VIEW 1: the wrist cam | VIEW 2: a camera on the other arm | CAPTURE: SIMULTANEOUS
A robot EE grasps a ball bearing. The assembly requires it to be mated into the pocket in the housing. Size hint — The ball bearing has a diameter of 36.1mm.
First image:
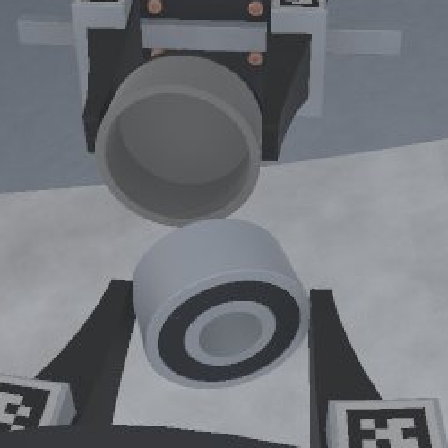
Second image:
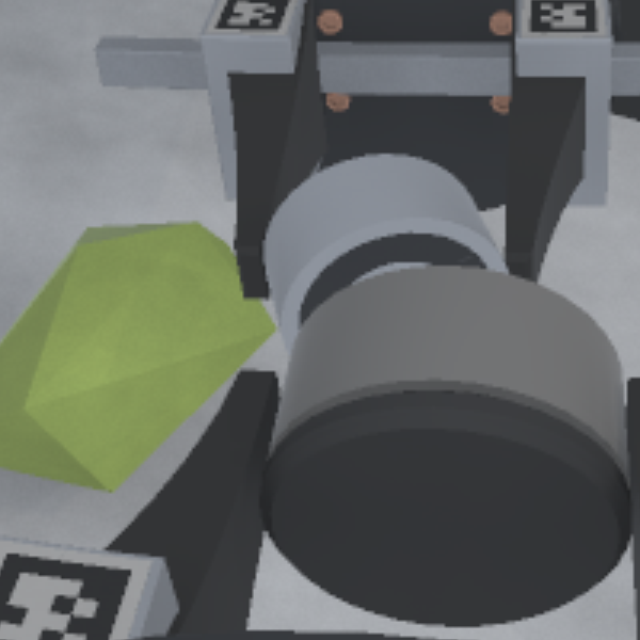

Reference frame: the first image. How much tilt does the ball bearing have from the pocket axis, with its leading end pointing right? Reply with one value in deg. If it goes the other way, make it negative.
-19.4
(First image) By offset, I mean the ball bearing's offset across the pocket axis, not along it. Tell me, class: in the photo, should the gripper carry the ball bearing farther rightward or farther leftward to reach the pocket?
It should carry it farther leftward.
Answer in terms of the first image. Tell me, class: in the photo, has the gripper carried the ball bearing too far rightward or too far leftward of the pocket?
It has carried it too far rightward.
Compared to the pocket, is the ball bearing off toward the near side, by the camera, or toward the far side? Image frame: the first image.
Toward the far side, 12.0 mm.
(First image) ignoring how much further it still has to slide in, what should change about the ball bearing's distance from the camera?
make it closer
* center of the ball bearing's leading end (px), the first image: (209, 281)
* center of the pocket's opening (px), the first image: (176, 160)
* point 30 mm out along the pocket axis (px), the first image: (157, 231)
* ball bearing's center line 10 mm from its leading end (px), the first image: (221, 311)
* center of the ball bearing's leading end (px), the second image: (398, 312)
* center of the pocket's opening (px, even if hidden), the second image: (455, 388)
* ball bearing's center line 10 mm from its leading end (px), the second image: (382, 272)
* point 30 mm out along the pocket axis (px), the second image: (467, 238)
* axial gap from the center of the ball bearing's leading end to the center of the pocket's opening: 29.0 mm
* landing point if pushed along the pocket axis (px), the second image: (378, 457)
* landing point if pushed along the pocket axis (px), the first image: (220, 209)
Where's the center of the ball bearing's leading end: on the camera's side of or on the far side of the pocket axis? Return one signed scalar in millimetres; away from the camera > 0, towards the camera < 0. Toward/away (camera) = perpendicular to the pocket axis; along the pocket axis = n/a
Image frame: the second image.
15.7
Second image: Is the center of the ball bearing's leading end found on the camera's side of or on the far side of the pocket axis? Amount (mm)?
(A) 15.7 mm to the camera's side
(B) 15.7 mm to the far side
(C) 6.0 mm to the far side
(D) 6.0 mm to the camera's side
B
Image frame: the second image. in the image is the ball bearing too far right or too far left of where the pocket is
too far left
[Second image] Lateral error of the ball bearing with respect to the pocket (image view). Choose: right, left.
Left
